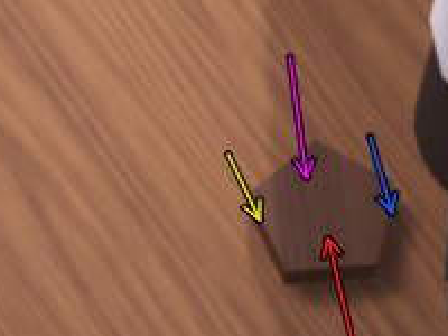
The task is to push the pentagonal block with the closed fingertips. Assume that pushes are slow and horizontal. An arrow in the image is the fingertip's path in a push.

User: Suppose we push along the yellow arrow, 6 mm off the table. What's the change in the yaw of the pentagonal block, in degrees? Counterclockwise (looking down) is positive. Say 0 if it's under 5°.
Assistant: 27
